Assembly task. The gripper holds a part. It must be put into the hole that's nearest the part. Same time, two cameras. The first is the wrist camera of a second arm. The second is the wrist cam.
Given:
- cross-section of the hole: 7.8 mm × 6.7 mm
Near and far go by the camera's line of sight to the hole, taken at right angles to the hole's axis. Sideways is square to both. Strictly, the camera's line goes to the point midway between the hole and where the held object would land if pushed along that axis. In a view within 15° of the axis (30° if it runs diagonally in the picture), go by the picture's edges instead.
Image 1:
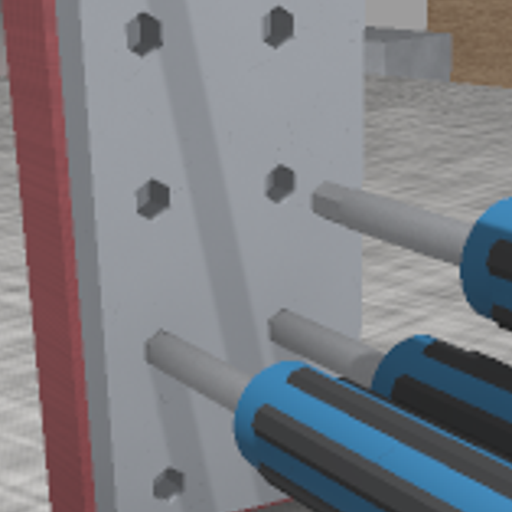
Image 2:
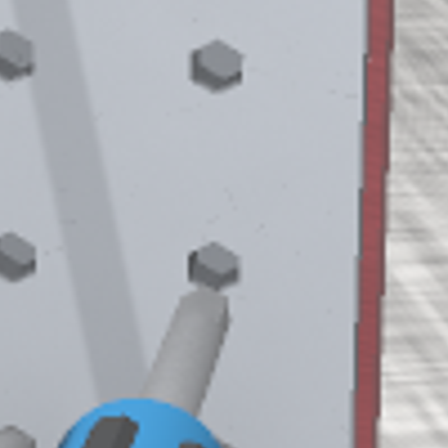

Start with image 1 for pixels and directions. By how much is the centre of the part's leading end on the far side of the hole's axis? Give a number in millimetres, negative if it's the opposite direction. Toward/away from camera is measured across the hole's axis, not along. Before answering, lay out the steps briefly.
Image 1: tip at (324, 199), hole at (280, 184)
Image 2: tip at (205, 309), hole at (213, 268)
Let g be the gap along the axis, d the offset away from image 1's camera, and s the offset downward in image 1
s ≈ 0.1 mm
In image 1 it looks 8.4 mm out along the axis: 0.55 g + 0.84 d = 8.4
In image 2 it looks 0.9 mm across the axis (right is positive): 1.0 d - 0.03 s = 0.9
Solving: g = 13.9 mm, d = 0.9 mm
Final answer: 0.9
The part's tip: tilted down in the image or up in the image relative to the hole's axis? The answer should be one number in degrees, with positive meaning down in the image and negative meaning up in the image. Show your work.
Tip at (324, 199)
30 mm back along its center line: (423, 231)
If it were straight, that would be at (423, 231)
The difference has a component of 0.0 px down in the image
At about 6.2 px/mm, that's 0.0 / 6.2 = 0.0 mm
Its rear end leans asin(0.0 / 30) = 0° that way
Final answer: 0
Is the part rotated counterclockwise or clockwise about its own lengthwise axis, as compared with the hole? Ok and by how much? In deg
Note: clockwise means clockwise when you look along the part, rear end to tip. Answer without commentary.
counterclockwise, 3 degrees
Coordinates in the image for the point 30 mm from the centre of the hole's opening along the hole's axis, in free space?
(371, 214)
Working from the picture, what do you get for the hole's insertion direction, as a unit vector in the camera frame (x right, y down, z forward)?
[-0.57, -0.38, 0.73]
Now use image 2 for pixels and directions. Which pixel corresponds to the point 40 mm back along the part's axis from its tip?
(158, 435)
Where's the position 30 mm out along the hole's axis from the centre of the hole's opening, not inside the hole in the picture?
(181, 352)
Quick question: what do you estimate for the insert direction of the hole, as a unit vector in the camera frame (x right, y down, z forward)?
[0.00, -0.28, 0.96]
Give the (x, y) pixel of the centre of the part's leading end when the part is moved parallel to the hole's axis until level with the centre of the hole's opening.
(219, 272)
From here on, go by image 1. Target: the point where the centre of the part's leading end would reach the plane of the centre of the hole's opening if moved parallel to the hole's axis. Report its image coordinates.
(284, 186)
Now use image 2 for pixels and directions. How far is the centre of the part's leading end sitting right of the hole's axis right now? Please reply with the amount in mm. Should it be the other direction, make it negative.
0.9
